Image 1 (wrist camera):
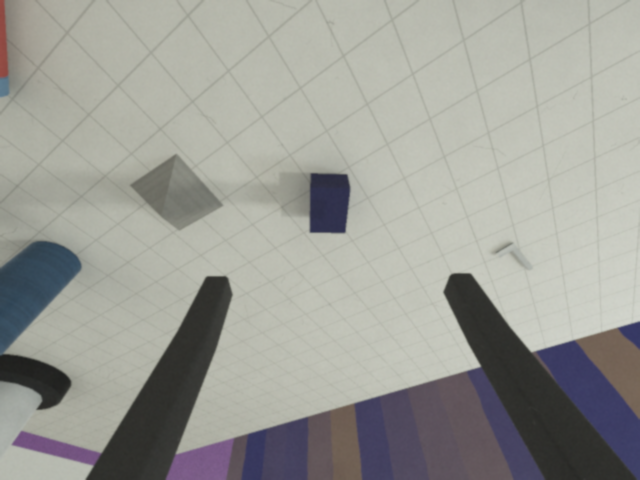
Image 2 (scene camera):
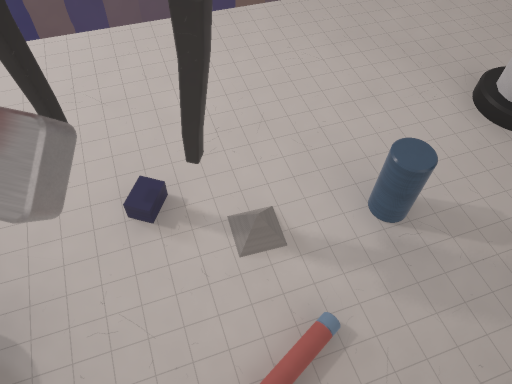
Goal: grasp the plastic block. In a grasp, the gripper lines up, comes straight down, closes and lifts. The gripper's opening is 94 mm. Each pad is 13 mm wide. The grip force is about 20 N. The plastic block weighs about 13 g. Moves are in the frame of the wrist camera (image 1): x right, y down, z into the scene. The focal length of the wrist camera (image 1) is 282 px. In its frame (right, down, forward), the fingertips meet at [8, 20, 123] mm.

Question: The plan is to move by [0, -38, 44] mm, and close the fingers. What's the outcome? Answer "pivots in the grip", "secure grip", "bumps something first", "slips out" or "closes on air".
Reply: closes on air

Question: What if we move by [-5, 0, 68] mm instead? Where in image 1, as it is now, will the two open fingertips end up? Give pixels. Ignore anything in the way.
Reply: [255, 269] and [394, 268]

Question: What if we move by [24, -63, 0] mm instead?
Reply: [285, 141] and [499, 140]

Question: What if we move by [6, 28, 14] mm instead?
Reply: [252, 339] and [445, 336]

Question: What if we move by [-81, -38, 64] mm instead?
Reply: [137, 212] and [280, 211]

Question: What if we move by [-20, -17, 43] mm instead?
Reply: [220, 246] and [380, 244]

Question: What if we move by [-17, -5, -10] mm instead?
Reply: [179, 277] and [415, 274]

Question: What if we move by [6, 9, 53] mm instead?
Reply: [267, 287] and [417, 285]

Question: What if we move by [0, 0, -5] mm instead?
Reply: [227, 288] and [451, 285]
